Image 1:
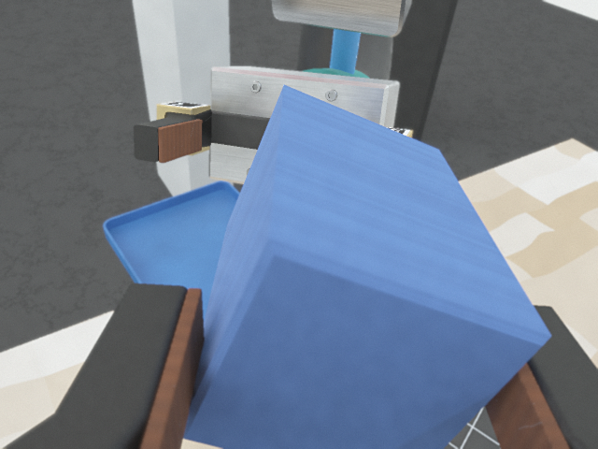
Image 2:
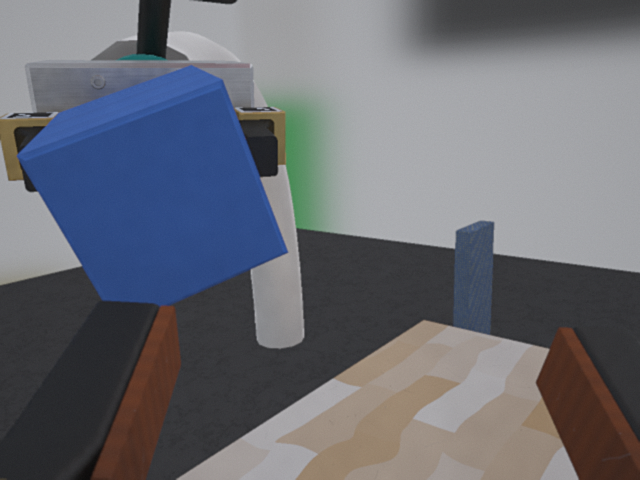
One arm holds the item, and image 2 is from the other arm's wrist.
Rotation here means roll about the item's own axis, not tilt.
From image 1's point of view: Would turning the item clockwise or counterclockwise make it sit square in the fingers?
counterclockwise
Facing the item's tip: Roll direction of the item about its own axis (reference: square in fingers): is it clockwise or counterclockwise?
counterclockwise
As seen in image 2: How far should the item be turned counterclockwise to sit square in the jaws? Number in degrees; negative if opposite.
-19
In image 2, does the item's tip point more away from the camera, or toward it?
toward
